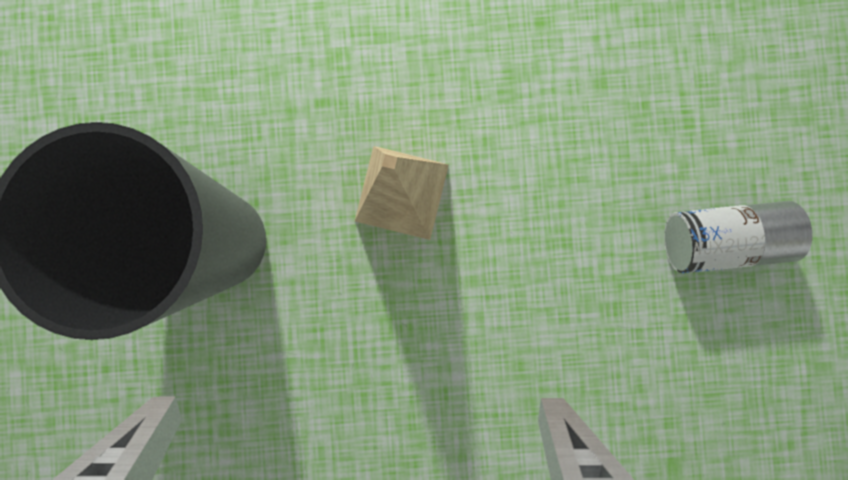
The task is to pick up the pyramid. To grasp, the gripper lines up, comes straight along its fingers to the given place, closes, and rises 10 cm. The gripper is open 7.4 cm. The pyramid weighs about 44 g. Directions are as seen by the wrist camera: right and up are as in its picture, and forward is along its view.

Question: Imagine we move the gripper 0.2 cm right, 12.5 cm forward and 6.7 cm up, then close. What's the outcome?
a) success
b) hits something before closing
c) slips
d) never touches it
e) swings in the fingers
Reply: a

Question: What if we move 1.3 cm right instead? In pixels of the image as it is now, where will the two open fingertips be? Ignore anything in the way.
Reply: (240, 408) and (601, 409)

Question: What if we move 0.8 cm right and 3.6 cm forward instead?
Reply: (266, 366) and (538, 367)
